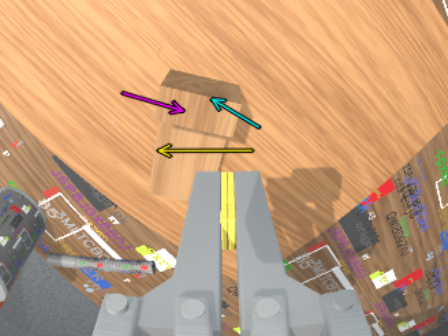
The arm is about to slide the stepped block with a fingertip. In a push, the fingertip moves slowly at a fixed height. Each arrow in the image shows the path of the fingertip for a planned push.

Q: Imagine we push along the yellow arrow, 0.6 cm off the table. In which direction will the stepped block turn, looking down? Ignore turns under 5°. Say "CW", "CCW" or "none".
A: CW
